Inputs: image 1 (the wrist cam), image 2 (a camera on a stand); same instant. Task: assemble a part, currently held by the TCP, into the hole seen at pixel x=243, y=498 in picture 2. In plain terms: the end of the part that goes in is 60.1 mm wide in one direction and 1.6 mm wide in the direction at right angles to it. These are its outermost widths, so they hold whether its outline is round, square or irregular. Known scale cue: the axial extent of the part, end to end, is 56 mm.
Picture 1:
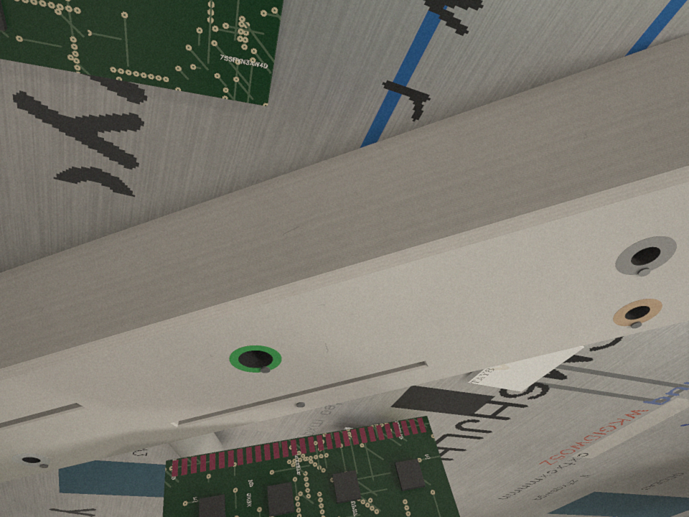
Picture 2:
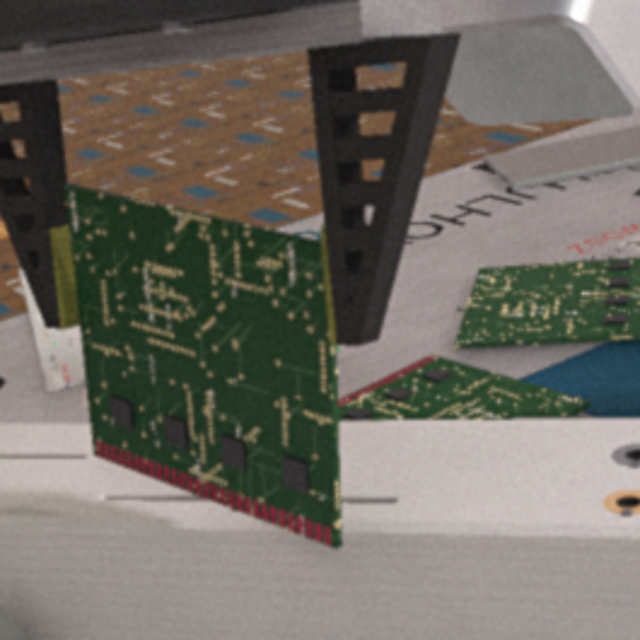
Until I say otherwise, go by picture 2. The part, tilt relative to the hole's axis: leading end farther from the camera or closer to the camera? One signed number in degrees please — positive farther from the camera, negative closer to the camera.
3
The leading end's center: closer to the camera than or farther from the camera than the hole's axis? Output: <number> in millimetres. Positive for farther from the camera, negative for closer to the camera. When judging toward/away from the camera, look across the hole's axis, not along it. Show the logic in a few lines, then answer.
Picture 2: leading end at (209, 498), hole at (243, 498)
Picture 1: leading end at (301, 438), hole at (293, 396)
Let g be the gap along the axis, d the offset away from picture 2's camera, and s the offset to the right in picture 2
s ≈ -6.3 mm
In picture 2 it looks 1.1 mm out along the axis: 0.89 g + 0.46 d + 0.01 s = 1.1
In picture 1 it looks 9.3 mm out along the axis: 0.89 g - 0.3 d - 0.34 s = 9.3
Solving: g = 5.4 mm, d = -7.9 mm
Answer: -7.9
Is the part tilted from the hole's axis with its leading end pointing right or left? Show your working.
Leading end at (209, 498)
50 mm back along its center line: (192, 246)
If it were straight, that would be at (159, 246)
The difference has a component of 31.9 px right
At about 5.78 px/mm, that's 31.9 / 5.78 = 5.5 mm
Its tail end leans asin(5.5 / 50) = 6° that way, so its leading end points left
Answer: Left
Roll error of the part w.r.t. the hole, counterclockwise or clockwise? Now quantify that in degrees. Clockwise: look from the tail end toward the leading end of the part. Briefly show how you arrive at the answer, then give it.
Across its leading end, its midline runs from (99, 456) to (335, 546)
Matched to the hole, that would run from (68, 480) to (361, 517)
So it's rolled about 22° clockwise
Answer: Clockwise, 22°
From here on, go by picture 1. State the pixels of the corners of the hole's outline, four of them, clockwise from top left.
(174, 422), (421, 362), (423, 367), (179, 426)
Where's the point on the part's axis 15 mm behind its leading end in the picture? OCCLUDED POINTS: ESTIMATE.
(310, 506)
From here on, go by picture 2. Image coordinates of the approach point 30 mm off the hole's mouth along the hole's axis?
(216, 356)
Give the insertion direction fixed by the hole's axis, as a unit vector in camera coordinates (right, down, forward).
[0.17, 0.91, 0.37]
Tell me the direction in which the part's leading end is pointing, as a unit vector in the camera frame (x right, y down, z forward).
[0.06, 0.91, 0.41]
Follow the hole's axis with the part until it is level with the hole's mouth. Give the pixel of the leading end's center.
(215, 523)
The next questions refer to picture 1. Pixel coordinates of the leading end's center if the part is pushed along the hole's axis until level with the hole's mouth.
(301, 415)
